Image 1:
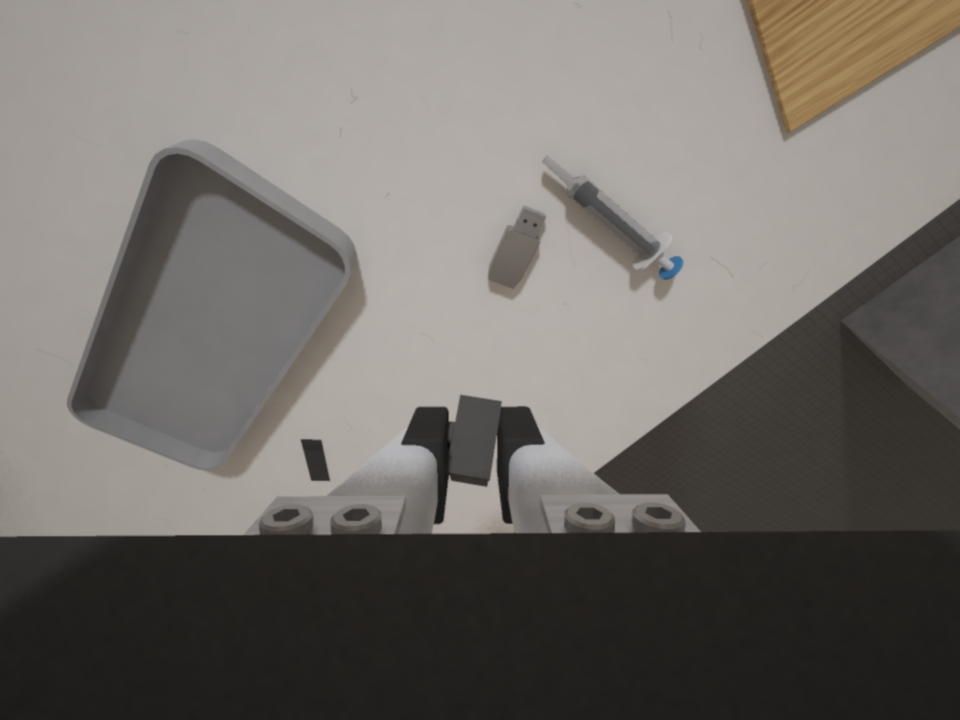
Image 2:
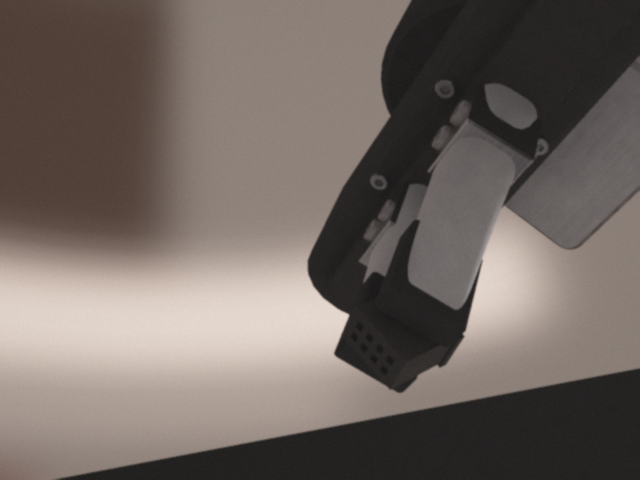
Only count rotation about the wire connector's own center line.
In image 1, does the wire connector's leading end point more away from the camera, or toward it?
Away
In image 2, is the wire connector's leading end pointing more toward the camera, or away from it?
Toward
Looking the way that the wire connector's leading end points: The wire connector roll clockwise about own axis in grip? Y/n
Yes
